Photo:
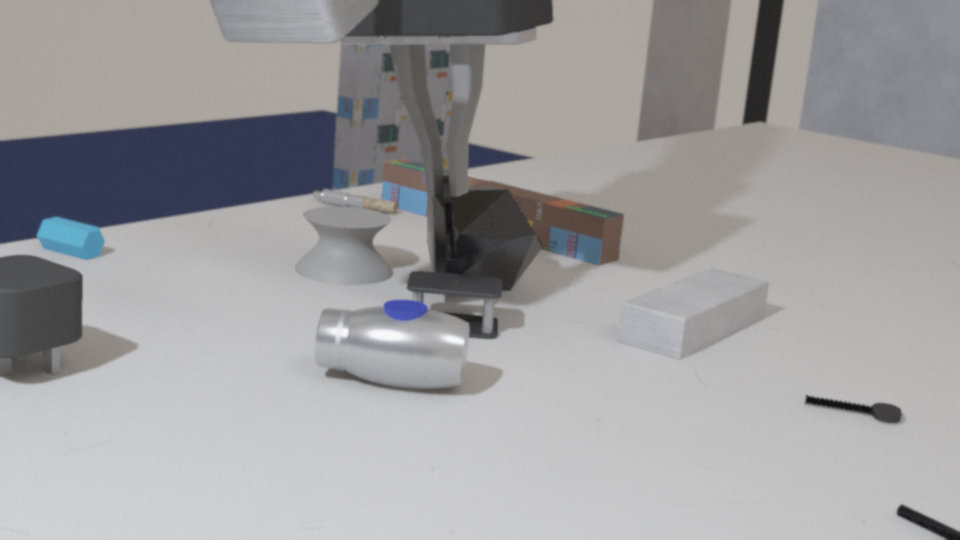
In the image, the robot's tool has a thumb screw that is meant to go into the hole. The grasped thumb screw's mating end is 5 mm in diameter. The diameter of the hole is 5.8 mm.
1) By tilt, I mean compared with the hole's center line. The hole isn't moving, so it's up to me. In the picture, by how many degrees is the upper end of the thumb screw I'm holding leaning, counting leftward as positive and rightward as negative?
8°
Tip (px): [451, 258]
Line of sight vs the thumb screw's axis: 75°
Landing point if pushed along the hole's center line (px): [450, 280]
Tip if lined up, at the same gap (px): [457, 259]
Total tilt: 8°
